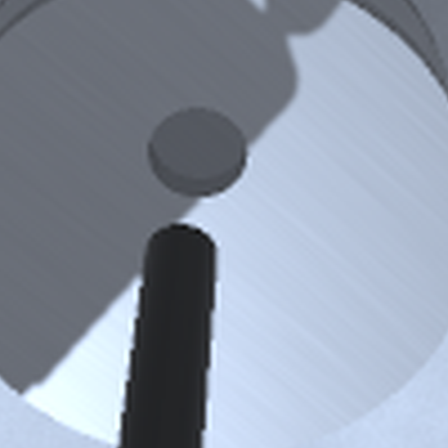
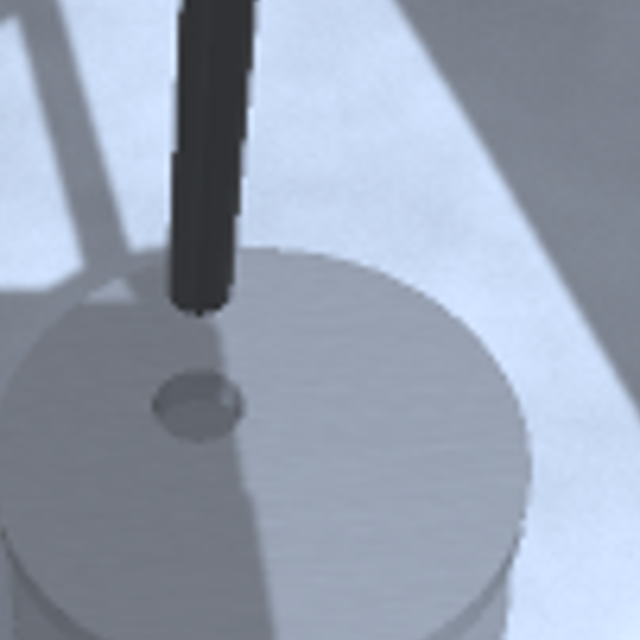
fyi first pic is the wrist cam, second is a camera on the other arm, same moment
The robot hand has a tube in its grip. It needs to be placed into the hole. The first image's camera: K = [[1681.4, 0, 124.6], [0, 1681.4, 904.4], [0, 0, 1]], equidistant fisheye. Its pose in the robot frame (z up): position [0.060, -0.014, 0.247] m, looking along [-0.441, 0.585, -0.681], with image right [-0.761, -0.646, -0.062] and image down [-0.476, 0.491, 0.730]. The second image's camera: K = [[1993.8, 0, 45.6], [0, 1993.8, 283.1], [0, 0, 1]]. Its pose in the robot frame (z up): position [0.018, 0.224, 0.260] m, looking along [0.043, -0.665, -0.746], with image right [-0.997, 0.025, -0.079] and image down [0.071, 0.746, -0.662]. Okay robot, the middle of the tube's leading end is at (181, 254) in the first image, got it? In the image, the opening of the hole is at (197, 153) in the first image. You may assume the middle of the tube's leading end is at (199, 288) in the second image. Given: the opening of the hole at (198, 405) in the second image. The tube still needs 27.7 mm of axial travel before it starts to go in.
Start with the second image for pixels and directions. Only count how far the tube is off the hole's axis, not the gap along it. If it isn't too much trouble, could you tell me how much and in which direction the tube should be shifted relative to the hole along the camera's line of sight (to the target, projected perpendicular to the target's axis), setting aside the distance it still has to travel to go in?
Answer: 2.4 mm away from the camera
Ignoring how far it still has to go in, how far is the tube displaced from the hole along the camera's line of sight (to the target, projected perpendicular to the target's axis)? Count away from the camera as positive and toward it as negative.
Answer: -2.4 mm
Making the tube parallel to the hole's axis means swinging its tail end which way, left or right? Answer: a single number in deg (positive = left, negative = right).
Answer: +3
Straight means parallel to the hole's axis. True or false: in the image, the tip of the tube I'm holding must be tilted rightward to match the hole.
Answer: True
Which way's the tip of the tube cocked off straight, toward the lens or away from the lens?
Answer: Away
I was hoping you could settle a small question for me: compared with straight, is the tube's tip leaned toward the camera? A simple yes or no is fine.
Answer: No
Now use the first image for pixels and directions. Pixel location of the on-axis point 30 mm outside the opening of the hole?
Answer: (191, 246)
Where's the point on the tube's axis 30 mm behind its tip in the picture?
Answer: (165, 402)
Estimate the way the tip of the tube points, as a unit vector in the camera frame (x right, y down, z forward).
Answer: [0.08, -0.80, 0.60]
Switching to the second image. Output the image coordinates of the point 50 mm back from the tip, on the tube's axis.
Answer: (217, 19)
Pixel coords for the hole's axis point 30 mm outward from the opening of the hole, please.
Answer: (193, 263)
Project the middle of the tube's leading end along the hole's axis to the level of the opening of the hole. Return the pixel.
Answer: (203, 419)
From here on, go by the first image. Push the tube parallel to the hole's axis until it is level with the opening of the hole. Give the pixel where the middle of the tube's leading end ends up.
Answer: (188, 168)
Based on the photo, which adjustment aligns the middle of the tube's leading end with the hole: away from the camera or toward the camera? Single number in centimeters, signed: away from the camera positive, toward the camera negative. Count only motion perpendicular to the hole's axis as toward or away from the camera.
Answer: -0.23
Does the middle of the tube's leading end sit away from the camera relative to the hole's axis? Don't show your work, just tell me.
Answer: Yes
